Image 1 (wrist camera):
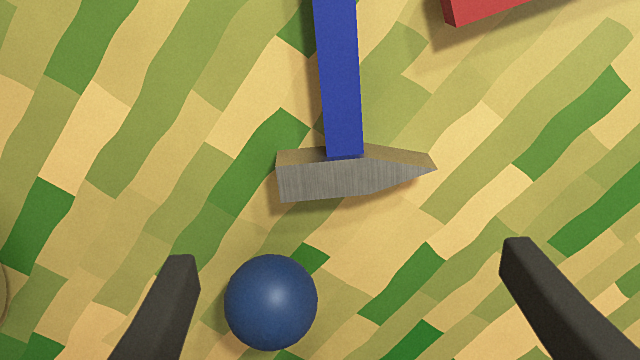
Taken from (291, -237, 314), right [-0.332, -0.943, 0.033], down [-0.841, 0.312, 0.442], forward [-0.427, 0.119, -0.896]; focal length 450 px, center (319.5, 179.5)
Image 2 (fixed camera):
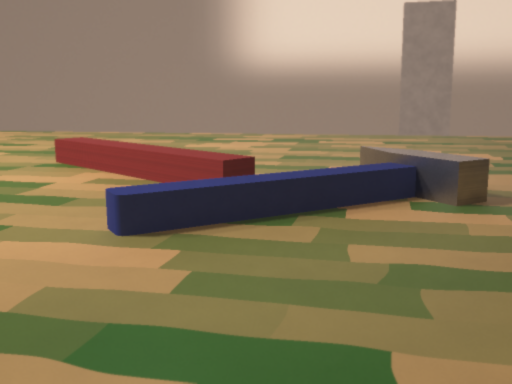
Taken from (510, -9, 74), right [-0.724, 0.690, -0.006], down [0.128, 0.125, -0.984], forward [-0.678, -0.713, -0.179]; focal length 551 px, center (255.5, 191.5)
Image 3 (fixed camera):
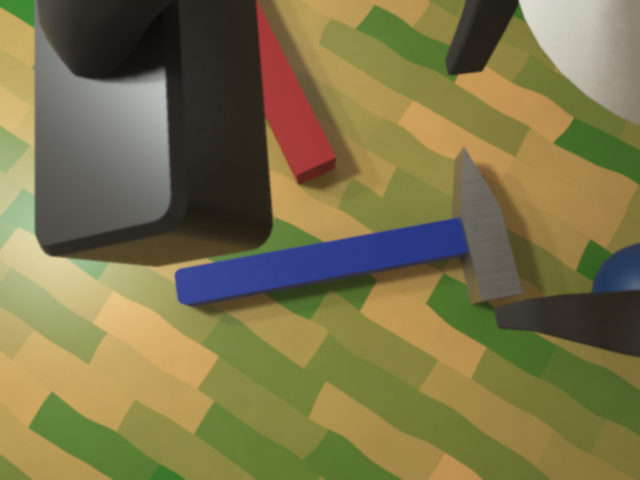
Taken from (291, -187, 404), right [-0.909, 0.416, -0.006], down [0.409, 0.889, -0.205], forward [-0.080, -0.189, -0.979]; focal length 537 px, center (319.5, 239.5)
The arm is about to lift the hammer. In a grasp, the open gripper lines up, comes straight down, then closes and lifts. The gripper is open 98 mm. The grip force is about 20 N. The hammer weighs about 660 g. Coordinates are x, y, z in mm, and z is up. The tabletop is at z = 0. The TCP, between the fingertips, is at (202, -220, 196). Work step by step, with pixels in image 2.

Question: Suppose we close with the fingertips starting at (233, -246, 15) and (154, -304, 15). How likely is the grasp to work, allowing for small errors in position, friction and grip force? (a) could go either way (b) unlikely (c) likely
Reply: Open fingertips: (313, 181) and (321, 162)
Their height above the table: 15 mm
Way in: a finger hits the hammer at (304, 171).
Answer: b
